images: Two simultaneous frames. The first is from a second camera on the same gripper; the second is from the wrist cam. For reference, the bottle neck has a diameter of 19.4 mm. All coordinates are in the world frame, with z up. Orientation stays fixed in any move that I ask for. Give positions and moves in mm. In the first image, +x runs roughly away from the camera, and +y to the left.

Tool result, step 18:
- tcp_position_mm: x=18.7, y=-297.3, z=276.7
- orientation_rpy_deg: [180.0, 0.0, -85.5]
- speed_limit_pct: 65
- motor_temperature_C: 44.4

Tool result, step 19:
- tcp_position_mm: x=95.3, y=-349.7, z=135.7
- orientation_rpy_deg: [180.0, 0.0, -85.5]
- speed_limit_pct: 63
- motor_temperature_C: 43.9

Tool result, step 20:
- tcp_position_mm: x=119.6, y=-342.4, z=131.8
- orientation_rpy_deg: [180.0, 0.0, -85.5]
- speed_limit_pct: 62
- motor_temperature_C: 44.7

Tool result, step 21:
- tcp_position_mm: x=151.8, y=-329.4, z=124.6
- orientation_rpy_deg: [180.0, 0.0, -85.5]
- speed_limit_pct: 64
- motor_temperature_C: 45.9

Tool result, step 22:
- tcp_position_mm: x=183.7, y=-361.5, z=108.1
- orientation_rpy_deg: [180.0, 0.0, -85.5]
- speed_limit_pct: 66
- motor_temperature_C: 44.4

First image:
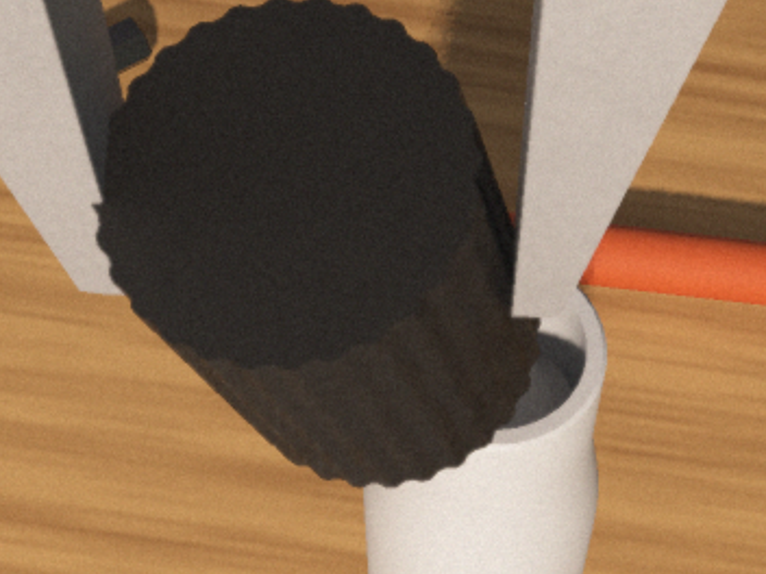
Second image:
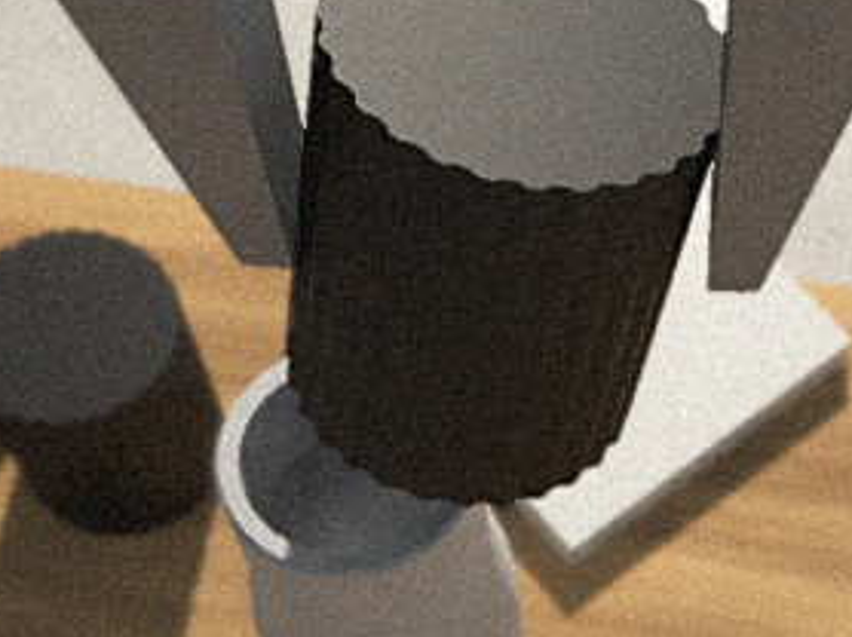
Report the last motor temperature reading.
44.4 C
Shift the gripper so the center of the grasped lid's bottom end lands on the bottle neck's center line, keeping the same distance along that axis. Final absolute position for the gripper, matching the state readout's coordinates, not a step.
x=188.2, y=-369.8, z=108.1
